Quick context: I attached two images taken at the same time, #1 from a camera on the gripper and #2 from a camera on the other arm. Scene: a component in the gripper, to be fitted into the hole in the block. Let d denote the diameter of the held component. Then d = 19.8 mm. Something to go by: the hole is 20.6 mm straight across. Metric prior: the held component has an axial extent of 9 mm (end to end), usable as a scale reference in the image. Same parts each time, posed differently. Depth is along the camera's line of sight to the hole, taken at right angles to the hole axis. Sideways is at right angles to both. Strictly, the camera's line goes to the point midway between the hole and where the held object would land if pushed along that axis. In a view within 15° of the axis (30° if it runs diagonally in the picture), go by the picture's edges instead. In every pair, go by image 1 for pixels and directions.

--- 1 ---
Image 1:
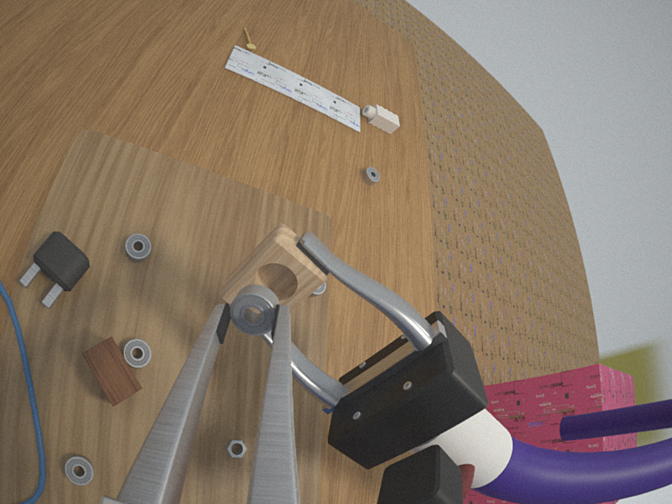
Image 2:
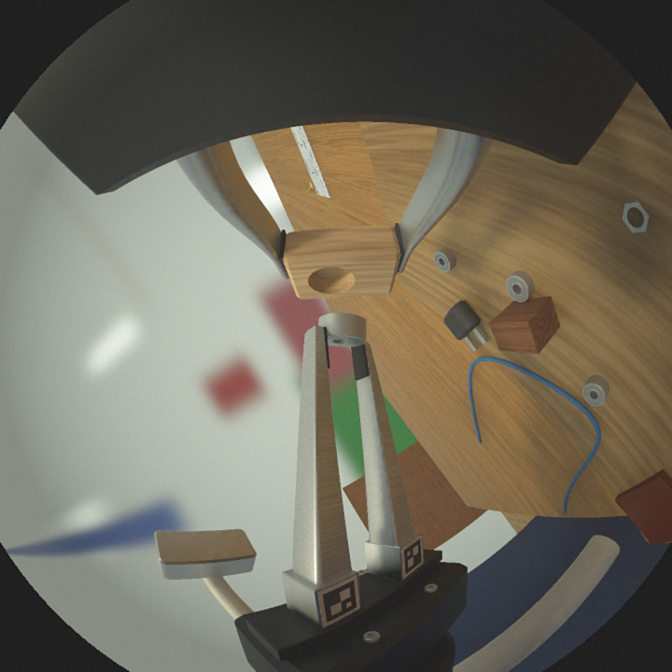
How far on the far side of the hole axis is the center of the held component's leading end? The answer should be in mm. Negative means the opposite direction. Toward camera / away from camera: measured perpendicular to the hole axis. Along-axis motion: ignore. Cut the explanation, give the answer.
2.2
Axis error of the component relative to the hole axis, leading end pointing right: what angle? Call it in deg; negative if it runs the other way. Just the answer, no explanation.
4
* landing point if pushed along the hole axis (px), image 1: [264, 282]

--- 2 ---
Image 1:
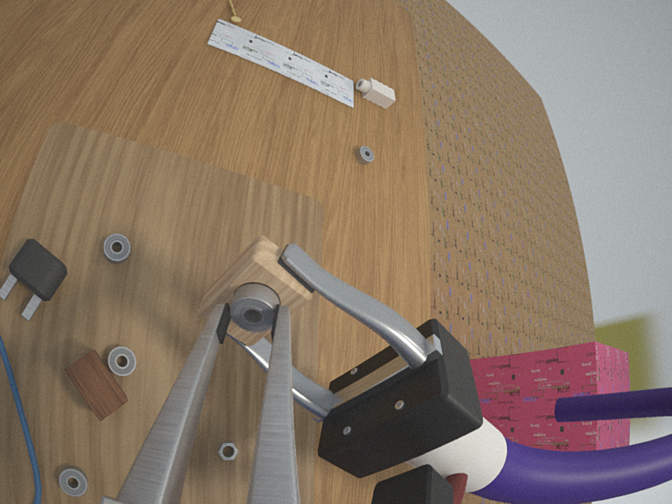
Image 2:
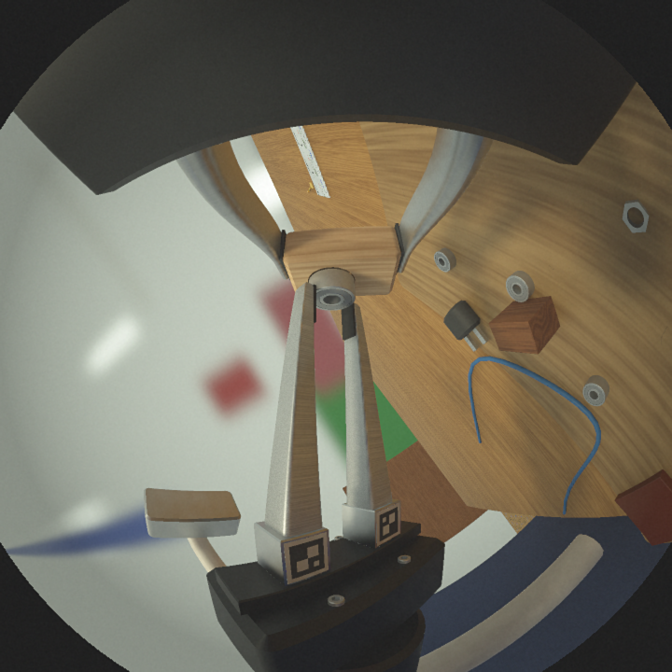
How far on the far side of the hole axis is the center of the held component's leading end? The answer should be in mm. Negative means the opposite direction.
0.0
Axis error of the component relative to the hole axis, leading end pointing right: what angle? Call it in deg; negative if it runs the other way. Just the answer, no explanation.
0
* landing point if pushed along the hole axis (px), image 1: [256, 301]

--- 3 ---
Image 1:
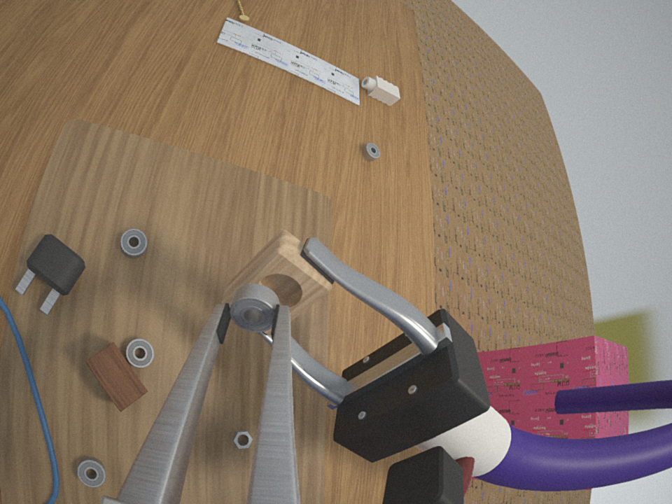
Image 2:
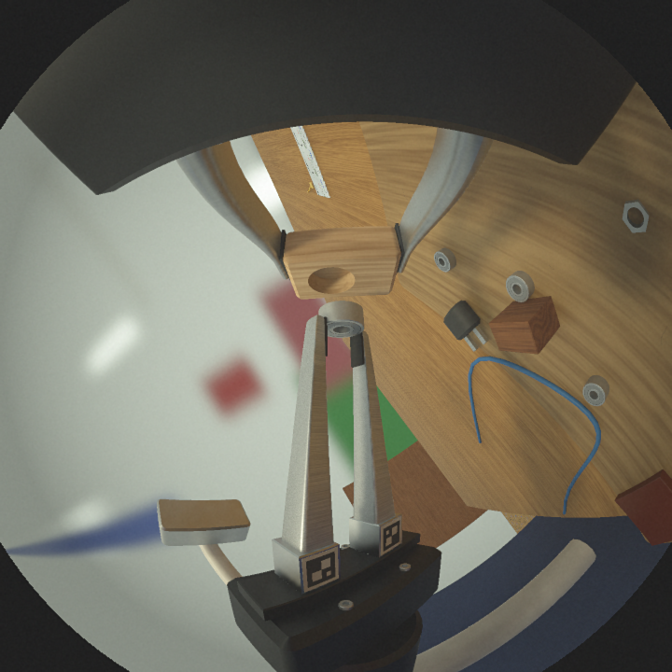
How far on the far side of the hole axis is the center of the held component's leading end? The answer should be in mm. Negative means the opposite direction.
-1.0
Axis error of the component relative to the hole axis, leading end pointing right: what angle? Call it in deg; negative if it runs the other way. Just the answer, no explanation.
0
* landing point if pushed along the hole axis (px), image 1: [260, 285]

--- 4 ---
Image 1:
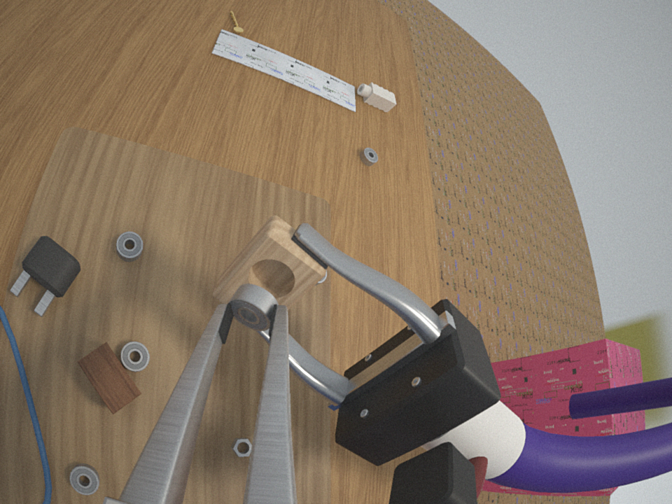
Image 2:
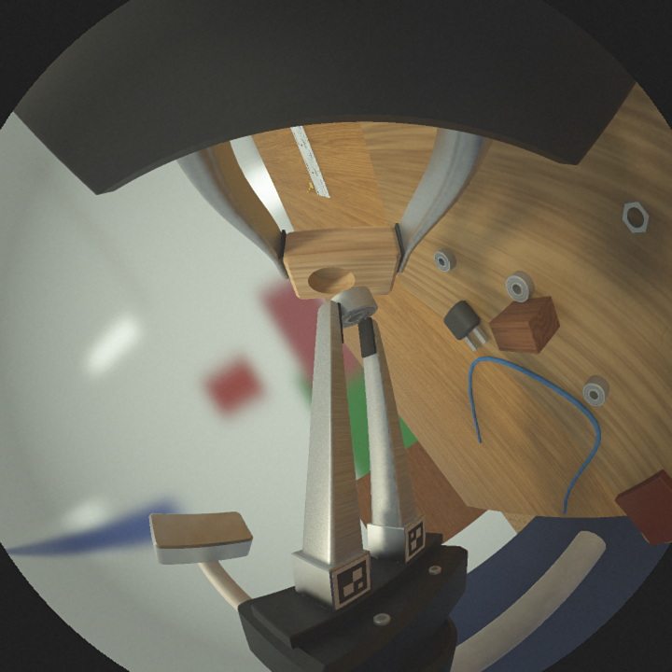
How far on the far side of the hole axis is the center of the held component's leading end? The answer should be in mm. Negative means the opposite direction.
5.9
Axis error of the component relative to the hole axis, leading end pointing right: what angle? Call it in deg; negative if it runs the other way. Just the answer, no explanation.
14
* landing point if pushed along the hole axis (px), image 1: [261, 287]

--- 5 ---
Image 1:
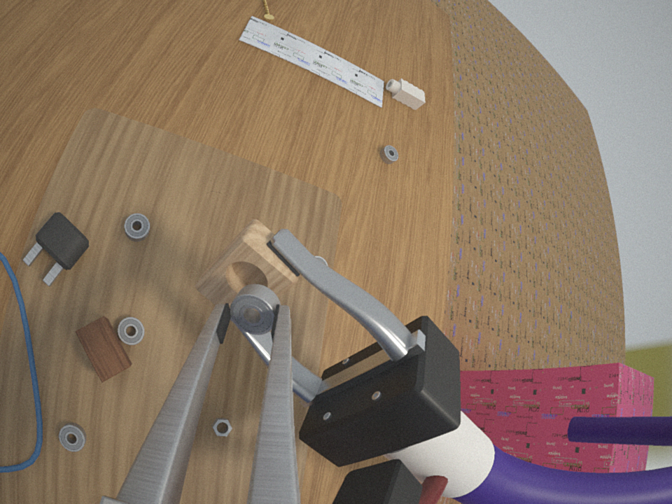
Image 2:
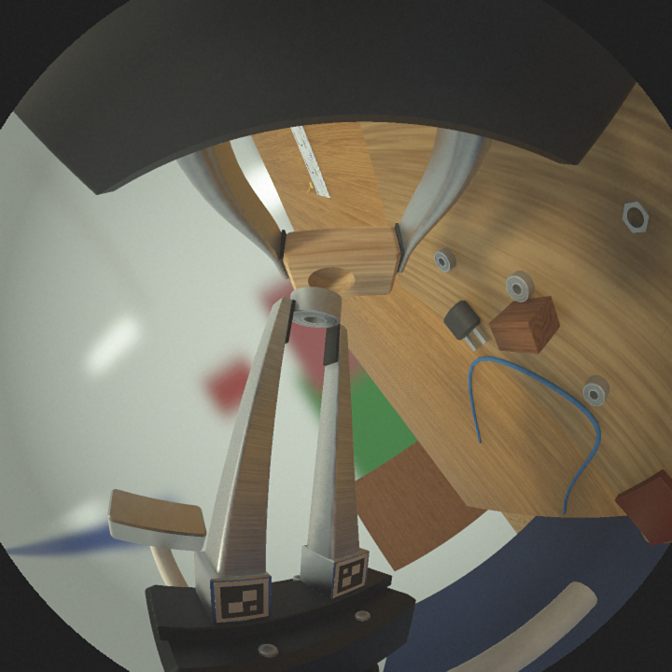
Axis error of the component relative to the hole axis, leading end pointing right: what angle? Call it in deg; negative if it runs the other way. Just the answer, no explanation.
4
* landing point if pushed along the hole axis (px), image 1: [267, 285]

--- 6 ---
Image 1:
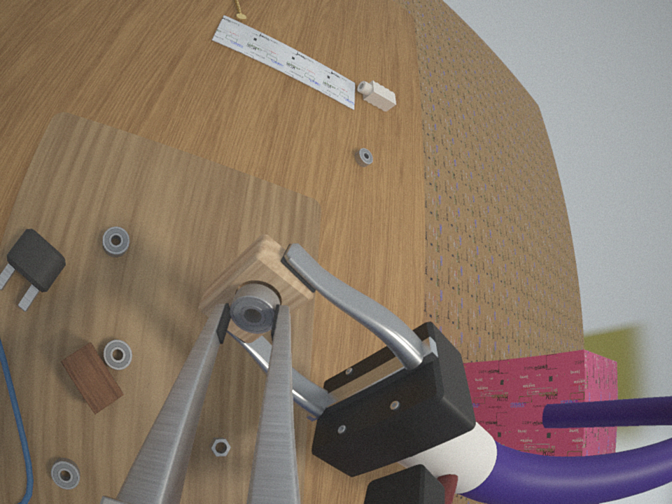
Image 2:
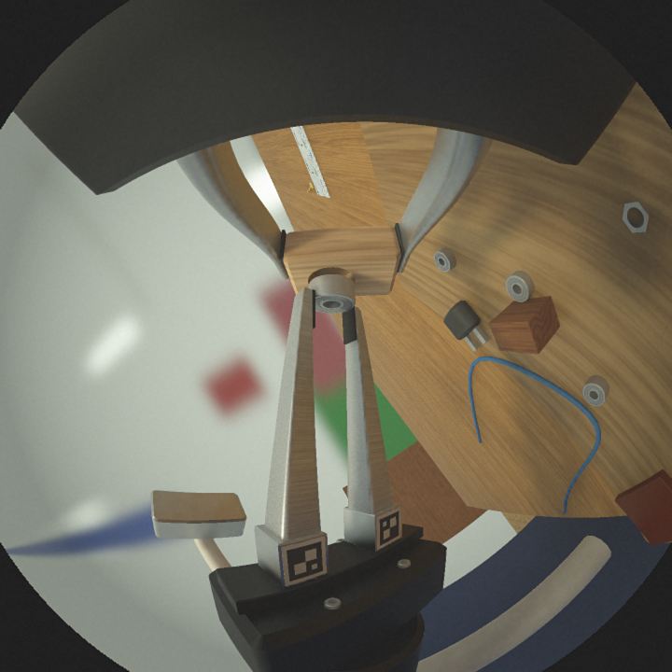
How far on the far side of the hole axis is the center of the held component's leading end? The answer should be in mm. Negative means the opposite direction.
0.1
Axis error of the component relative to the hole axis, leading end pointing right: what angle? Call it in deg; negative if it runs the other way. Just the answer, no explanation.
3
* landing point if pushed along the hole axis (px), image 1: [258, 299]
